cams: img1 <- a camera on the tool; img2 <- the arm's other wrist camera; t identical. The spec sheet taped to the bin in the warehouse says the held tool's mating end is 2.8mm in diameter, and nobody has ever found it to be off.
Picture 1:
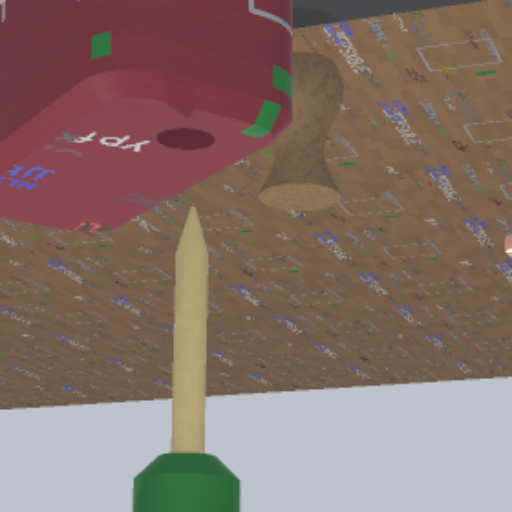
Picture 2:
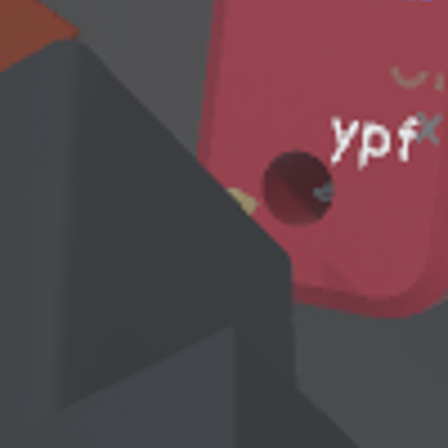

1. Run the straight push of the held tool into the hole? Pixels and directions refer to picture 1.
Yes. It's lined up and straight, so guide it straight in.
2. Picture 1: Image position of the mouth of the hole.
(185, 139)
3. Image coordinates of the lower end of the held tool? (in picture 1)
(193, 207)
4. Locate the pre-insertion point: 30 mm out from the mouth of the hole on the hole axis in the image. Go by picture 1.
(180, 484)
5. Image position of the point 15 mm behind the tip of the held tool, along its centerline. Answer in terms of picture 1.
(189, 379)
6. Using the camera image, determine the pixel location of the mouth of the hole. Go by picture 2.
(297, 188)
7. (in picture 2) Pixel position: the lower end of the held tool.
(254, 202)
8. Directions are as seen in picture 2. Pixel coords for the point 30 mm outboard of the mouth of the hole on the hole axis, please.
(103, 244)
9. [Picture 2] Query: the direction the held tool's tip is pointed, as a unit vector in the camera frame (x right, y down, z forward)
[0.39, 0.00, 0.92]
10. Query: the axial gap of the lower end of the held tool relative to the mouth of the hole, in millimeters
6.1
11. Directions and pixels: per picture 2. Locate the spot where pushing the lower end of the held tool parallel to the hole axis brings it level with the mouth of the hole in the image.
(288, 193)
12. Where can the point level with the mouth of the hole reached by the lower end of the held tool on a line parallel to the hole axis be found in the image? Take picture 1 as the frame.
(194, 139)
